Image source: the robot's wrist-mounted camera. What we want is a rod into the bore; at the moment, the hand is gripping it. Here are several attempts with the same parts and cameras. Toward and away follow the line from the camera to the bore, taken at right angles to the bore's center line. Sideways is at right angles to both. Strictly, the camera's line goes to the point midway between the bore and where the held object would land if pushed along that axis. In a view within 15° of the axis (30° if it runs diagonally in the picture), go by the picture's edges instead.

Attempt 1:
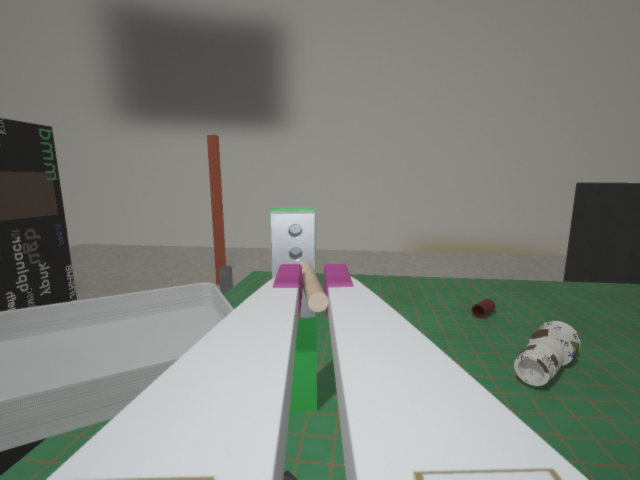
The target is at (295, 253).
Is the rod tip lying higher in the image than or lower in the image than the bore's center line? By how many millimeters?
lower, 0.6 mm
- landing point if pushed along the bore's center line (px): (302, 254)
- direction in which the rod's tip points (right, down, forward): [-0.15, -0.16, 0.98]

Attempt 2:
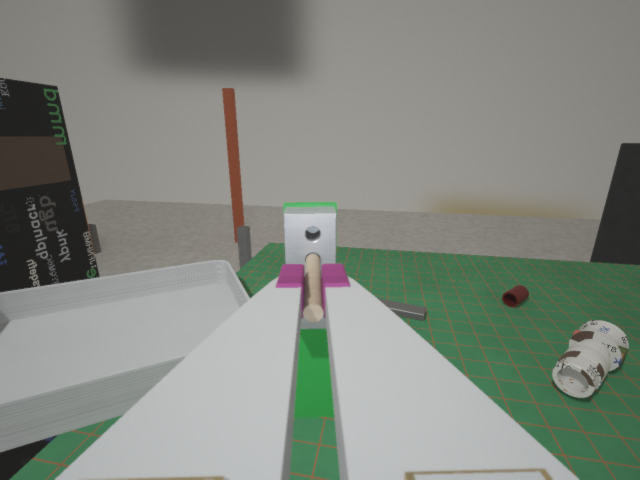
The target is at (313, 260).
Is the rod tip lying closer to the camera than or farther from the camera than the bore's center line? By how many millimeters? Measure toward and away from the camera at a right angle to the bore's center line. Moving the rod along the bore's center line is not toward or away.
closer, 0.1 mm
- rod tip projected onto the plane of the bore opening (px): (312, 259)
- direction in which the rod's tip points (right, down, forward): [-0.02, -0.30, 0.95]

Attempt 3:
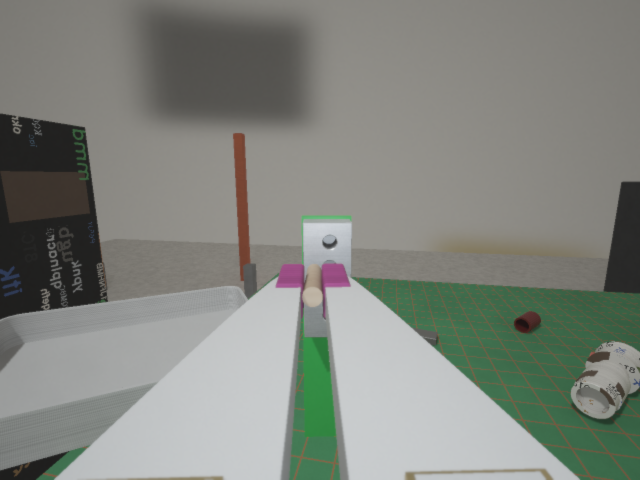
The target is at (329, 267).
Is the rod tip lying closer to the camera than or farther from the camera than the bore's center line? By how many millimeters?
closer, 1.1 mm
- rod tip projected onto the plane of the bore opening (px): (314, 266)
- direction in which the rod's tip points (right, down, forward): [-0.01, -0.09, 1.00]

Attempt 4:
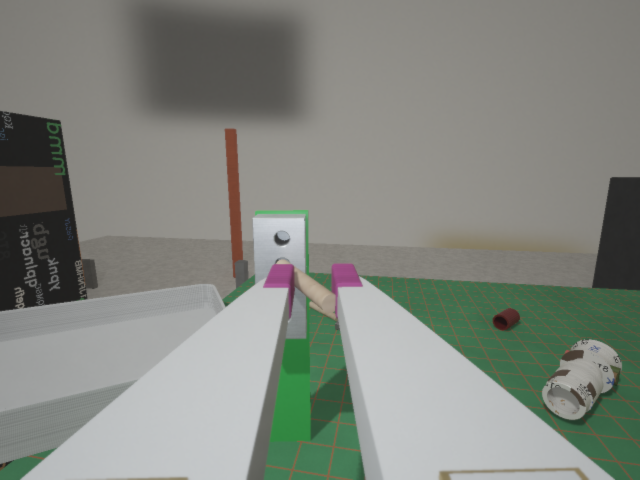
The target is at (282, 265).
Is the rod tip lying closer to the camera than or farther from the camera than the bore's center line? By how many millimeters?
0.0 mm
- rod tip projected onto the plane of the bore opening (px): (282, 265)
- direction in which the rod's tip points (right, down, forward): [-0.44, -0.19, 0.88]

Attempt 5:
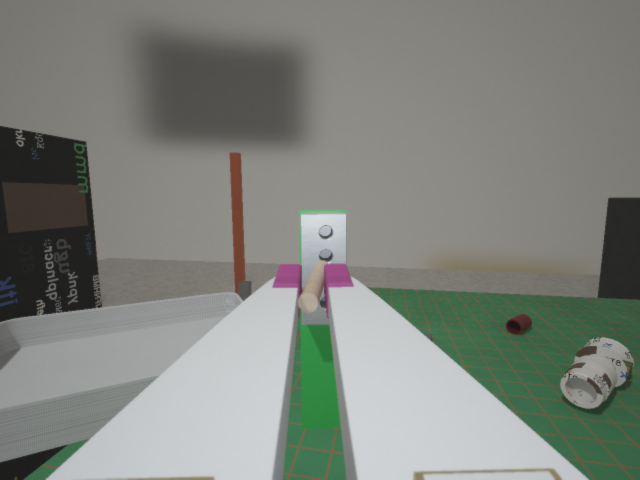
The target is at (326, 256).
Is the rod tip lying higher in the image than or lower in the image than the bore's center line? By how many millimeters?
lower, 1.8 mm
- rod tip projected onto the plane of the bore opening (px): (321, 259)
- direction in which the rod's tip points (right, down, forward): [0.11, -0.16, 0.98]

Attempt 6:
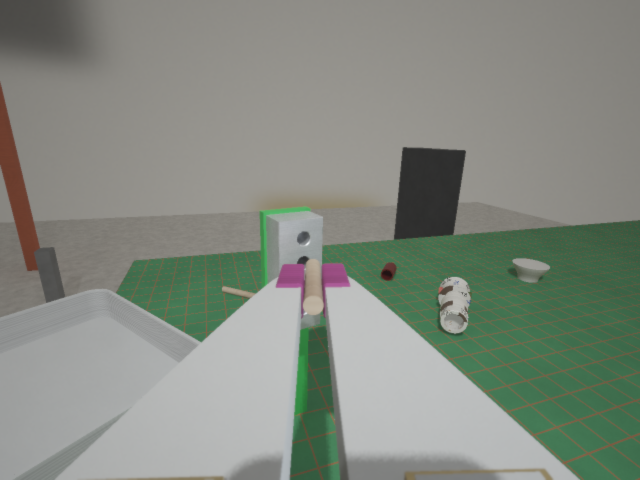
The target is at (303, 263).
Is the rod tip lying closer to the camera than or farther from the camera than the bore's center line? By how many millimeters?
closer, 1.3 mm
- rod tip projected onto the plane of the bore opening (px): (303, 259)
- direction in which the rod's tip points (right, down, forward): [-0.02, -0.20, 0.98]

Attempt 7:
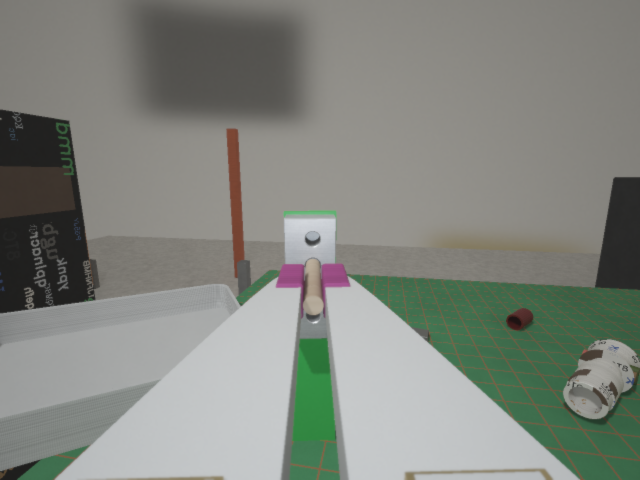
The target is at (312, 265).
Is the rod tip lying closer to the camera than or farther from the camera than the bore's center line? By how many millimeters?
0.0 mm
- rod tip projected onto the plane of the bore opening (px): (312, 265)
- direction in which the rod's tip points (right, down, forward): [-0.02, -0.20, 0.98]

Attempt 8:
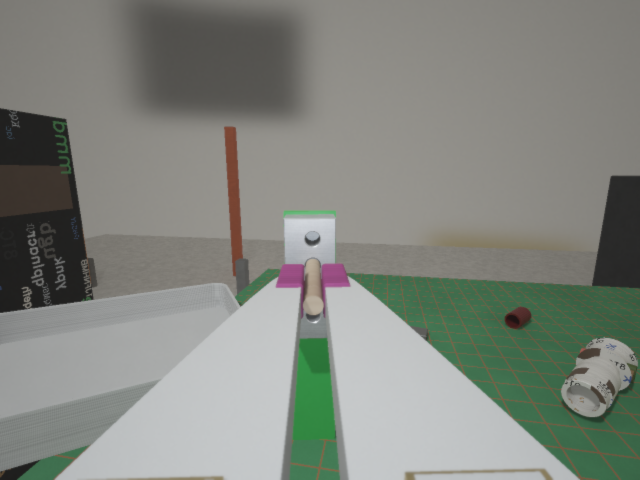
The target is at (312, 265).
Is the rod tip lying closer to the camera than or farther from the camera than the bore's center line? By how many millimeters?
0.0 mm
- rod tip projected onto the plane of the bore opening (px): (312, 265)
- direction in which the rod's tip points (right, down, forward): [-0.02, -0.20, 0.98]
